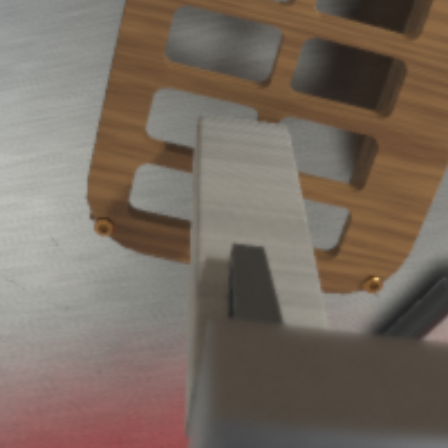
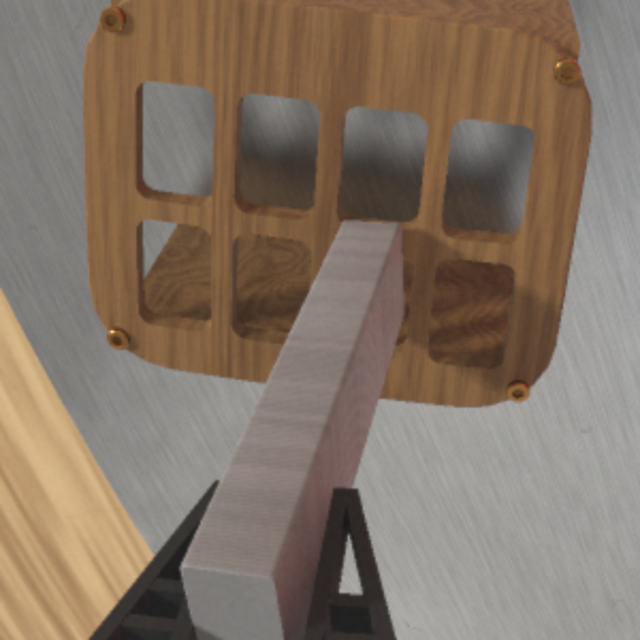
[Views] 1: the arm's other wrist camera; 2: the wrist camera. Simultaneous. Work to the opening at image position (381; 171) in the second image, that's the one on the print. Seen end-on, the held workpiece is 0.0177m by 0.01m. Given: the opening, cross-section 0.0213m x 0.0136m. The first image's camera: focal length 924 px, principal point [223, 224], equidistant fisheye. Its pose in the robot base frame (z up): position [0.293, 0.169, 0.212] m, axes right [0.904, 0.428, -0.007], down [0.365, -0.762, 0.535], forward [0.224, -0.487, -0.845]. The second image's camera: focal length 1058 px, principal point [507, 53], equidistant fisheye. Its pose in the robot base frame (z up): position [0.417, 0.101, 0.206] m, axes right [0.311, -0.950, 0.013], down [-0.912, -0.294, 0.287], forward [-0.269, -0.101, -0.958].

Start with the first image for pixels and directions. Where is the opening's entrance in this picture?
[322, 155]

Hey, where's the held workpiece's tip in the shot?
[240, 142]

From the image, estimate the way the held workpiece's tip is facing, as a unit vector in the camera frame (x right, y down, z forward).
[-0.02, -0.47, 0.88]

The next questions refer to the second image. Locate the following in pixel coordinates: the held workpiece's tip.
[373, 269]

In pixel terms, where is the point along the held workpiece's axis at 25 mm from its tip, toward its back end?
[344, 347]

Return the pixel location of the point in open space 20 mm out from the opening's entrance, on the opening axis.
[367, 225]

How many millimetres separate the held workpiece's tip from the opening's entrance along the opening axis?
2.0 mm

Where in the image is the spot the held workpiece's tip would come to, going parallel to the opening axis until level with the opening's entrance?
[374, 263]

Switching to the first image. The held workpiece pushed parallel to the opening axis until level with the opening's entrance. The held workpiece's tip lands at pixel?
[240, 137]

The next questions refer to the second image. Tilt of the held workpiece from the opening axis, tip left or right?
Right

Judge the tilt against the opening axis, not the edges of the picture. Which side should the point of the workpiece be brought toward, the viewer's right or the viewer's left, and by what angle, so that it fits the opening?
The viewer's left, 4°

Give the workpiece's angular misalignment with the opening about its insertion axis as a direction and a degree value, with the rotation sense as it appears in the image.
anticlockwise 6 deg

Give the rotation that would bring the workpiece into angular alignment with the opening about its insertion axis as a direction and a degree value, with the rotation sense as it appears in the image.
clockwise 6 deg

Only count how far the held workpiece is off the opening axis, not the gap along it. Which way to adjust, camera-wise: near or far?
Near.

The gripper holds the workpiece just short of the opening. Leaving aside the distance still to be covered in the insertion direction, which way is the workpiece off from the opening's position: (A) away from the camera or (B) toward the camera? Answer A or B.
A

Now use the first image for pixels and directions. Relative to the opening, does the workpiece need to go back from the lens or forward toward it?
Back from the lens, 5.9 mm.
